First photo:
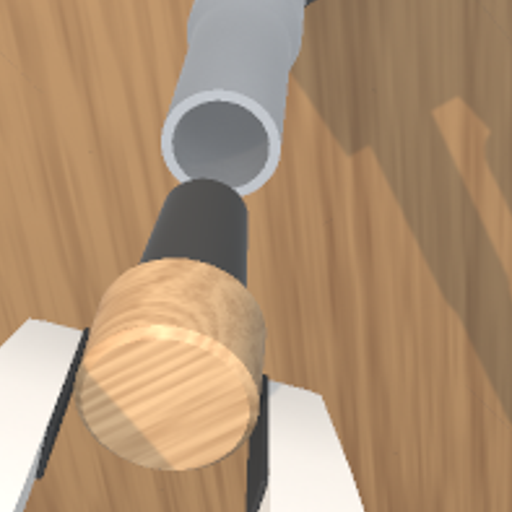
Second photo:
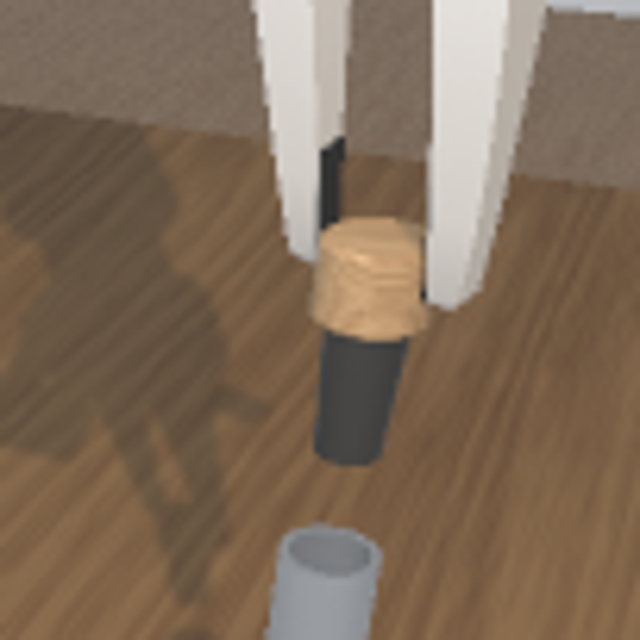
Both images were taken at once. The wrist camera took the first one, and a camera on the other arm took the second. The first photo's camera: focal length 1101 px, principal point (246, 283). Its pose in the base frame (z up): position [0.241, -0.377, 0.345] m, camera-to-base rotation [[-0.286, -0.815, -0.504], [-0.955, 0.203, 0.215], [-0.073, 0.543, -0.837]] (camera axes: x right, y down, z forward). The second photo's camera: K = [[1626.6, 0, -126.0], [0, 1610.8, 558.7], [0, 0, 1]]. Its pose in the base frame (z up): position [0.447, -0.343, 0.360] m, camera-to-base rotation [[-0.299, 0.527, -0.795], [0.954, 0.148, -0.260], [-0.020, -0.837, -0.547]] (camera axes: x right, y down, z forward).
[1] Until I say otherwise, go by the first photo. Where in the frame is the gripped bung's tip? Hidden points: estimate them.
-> (205, 217)
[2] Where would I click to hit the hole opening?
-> (220, 146)
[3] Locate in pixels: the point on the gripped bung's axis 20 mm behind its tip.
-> (188, 295)
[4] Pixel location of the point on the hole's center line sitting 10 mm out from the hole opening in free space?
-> (214, 175)
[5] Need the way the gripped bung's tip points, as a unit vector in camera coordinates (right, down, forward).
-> [0.07, -0.54, 0.84]
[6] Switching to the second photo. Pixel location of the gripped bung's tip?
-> (347, 450)
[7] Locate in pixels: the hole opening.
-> (330, 551)
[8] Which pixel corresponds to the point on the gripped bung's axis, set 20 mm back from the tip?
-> (363, 352)
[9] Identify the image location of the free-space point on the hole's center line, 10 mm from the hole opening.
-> (337, 507)
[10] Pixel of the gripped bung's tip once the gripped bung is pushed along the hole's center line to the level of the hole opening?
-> (331, 551)
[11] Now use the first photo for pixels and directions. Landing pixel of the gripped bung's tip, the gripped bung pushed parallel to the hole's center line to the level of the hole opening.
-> (219, 147)
